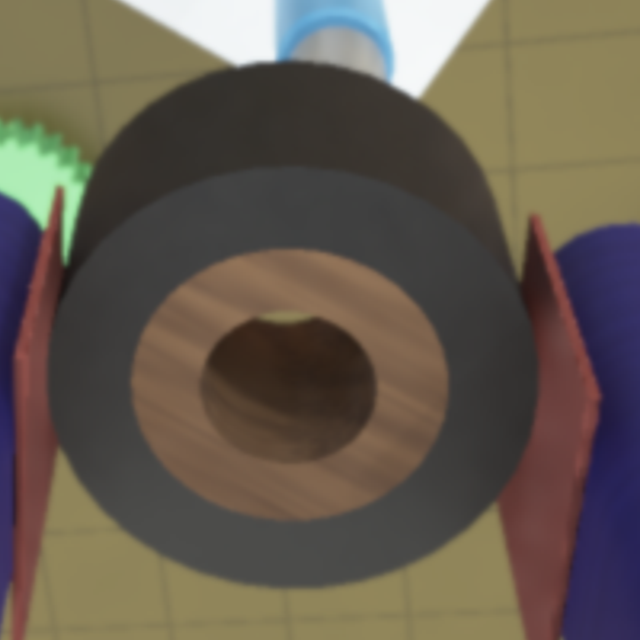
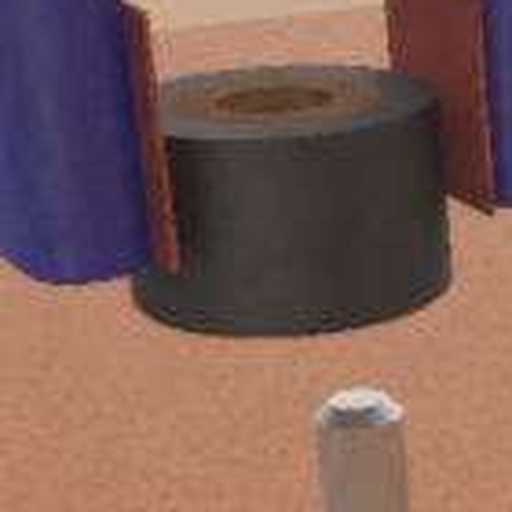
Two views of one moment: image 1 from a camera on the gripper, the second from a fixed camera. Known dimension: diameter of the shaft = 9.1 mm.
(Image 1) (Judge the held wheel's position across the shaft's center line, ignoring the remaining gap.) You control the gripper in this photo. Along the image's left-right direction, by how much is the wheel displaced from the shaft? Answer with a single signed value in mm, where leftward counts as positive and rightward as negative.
+5.4 mm

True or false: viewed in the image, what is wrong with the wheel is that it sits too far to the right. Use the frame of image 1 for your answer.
False

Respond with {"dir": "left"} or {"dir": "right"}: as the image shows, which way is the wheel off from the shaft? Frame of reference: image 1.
{"dir": "left"}

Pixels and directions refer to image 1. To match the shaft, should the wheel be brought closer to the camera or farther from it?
Farther
